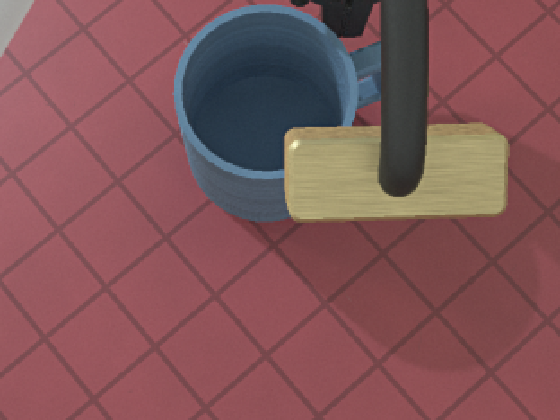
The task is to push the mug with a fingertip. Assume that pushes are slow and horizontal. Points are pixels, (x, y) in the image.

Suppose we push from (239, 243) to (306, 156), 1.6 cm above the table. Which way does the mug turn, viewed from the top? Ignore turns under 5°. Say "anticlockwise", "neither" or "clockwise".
anticlockwise
